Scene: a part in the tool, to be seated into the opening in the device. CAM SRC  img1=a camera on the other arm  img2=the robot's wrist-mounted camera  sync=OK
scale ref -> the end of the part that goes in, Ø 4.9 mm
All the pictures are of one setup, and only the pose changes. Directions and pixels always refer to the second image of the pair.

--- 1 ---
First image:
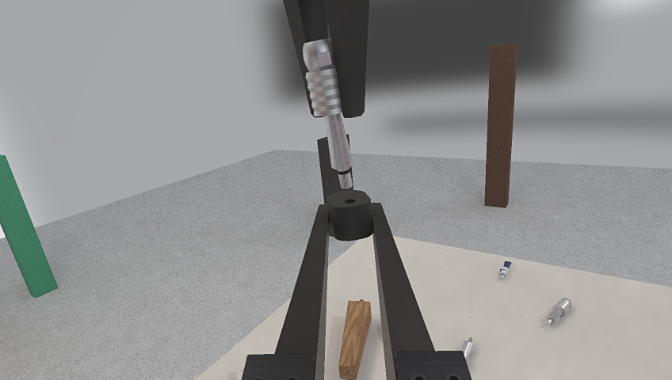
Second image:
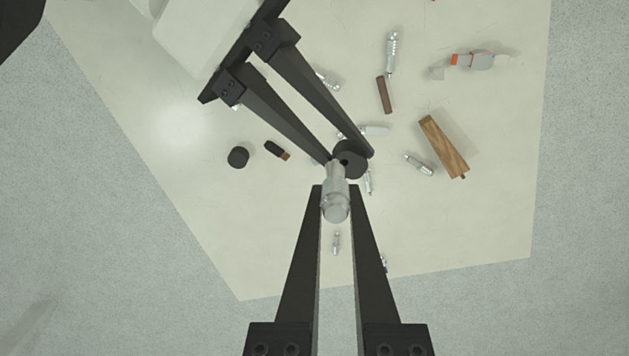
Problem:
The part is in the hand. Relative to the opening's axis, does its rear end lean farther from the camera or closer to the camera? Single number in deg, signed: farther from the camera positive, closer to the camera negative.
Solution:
-7

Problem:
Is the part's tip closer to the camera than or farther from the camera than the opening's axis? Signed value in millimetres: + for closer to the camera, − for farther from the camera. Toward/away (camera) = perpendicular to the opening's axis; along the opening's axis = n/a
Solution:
6

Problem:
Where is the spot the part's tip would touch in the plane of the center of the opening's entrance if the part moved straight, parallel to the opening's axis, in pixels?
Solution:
(334, 154)

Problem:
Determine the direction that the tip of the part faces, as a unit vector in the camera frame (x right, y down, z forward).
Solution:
[0.04, -0.45, 0.89]

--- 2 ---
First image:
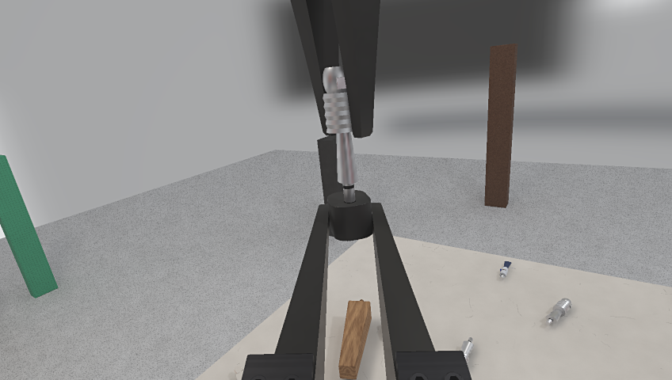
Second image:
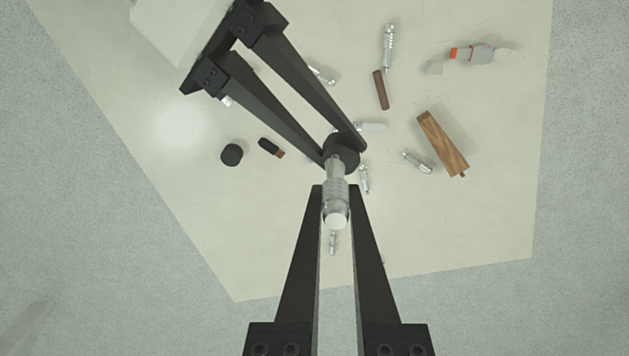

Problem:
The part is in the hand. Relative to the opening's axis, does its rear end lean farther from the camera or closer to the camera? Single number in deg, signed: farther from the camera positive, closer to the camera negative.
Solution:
0

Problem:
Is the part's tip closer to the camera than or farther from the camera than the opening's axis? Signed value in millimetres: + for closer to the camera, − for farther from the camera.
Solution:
0

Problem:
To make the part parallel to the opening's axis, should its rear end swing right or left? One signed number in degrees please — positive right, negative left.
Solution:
0

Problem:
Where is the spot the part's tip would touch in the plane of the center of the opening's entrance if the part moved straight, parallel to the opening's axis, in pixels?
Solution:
(334, 156)

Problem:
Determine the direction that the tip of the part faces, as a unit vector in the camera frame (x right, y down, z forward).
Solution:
[0.03, -0.56, 0.83]

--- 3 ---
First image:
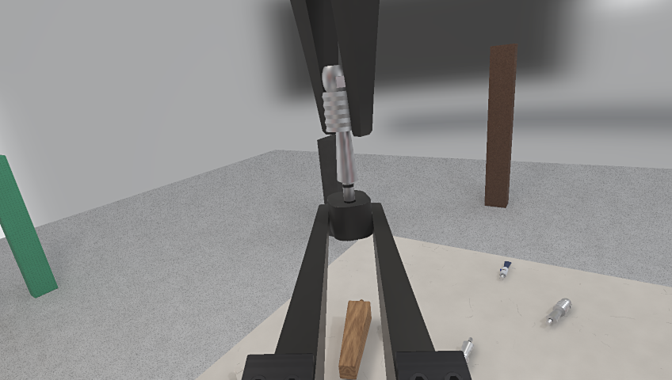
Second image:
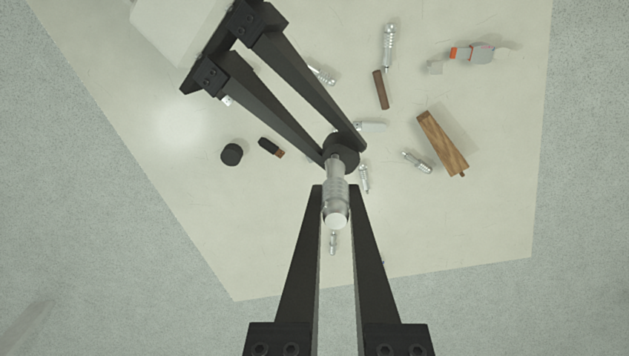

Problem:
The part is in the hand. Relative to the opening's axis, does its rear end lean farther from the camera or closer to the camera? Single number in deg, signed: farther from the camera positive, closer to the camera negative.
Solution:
0

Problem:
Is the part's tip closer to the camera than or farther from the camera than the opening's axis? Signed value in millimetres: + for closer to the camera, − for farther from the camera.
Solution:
0

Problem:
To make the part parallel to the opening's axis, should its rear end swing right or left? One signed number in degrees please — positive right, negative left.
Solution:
0

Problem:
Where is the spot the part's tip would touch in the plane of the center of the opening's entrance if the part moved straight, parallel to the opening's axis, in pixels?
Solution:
(334, 156)

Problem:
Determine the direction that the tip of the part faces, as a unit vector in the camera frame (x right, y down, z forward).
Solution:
[0.03, -0.55, 0.83]

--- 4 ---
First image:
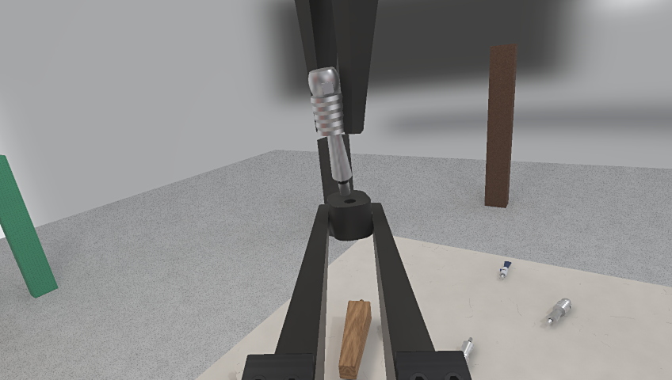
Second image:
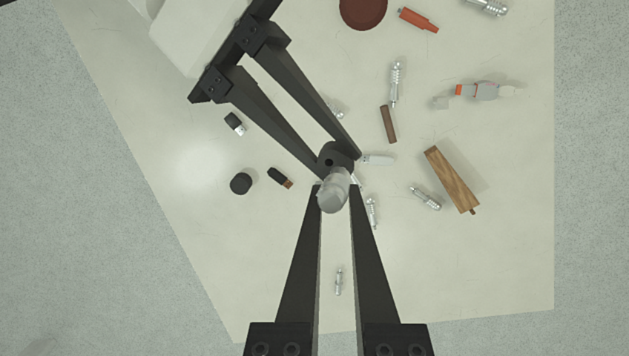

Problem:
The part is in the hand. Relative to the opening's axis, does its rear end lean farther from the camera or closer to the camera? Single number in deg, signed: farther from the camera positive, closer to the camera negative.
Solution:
-9

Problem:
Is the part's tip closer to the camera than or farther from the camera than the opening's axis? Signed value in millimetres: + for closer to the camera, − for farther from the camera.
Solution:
-4

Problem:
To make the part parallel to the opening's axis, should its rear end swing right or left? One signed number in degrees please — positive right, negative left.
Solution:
5

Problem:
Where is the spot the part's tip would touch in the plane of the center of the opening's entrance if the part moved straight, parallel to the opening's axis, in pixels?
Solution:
(342, 170)

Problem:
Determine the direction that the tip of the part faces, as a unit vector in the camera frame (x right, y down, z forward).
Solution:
[0.16, -0.26, 0.95]

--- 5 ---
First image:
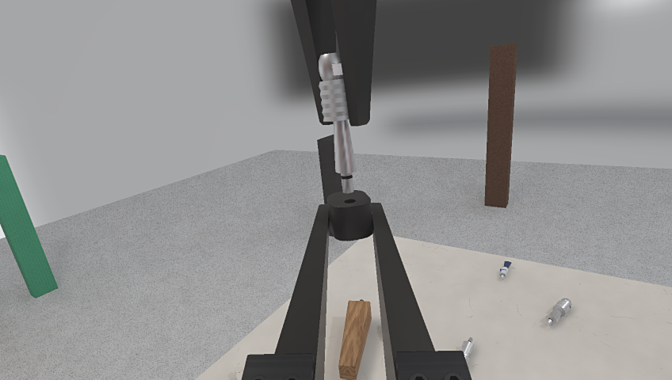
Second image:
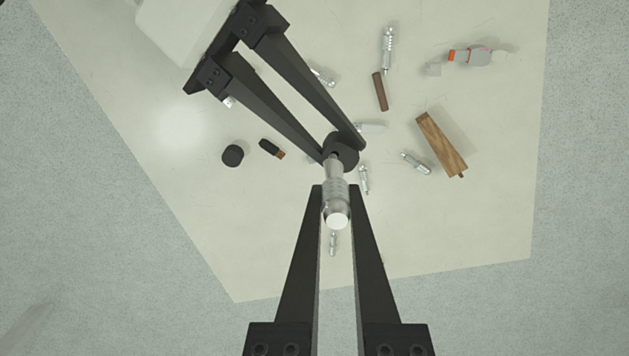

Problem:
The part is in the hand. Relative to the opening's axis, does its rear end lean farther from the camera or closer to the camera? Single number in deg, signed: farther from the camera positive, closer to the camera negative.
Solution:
0

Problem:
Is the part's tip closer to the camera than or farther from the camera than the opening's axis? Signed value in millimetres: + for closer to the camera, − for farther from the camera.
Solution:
1

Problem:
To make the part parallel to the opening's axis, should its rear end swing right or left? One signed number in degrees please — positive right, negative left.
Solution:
-2

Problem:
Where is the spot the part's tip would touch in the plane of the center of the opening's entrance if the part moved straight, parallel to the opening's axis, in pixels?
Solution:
(332, 152)

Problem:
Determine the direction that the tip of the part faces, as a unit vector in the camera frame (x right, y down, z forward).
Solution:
[0.00, -0.55, 0.83]

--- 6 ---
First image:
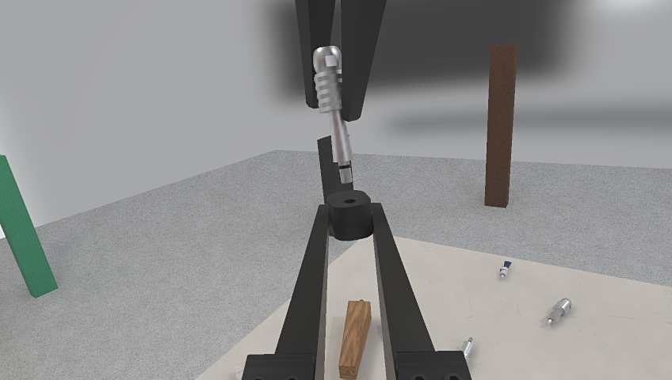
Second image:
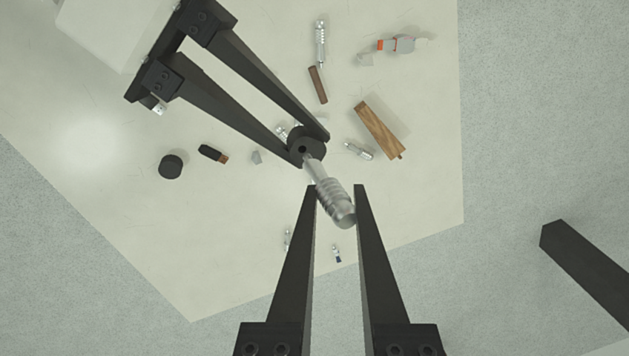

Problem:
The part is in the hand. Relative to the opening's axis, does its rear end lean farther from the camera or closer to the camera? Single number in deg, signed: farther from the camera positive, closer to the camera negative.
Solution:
6

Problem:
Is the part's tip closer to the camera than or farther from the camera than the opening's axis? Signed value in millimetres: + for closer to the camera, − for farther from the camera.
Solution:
-1

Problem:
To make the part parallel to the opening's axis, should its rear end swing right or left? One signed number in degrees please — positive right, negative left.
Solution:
-8

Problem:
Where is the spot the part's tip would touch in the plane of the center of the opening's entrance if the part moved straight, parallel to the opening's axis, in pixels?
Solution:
(304, 149)

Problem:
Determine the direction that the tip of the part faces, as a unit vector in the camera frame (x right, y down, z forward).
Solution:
[-0.36, -0.56, 0.74]
